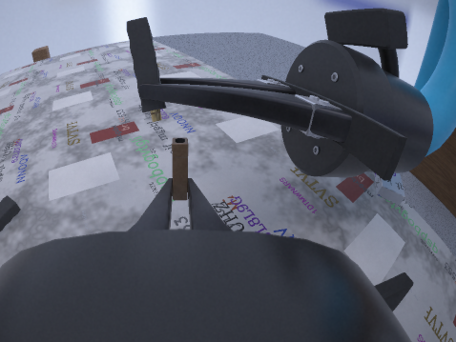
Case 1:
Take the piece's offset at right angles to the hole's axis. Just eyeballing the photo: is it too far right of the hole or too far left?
It's too far left.
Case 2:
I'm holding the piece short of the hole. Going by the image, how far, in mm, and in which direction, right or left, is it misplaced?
11 mm, left
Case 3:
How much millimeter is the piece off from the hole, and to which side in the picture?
11 mm to the left
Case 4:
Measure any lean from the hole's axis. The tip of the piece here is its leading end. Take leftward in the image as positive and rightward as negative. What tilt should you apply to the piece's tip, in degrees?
10.0°
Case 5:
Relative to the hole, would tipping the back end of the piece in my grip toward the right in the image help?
Yes
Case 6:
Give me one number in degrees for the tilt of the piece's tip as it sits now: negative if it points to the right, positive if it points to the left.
-10.0°
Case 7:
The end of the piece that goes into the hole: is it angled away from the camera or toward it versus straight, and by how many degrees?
Toward the camera, 10.4°
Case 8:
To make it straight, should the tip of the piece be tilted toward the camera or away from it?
The tip should be tilted 10.4° away from the camera.
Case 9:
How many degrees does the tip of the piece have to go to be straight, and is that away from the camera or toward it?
10.4°, away from the camera
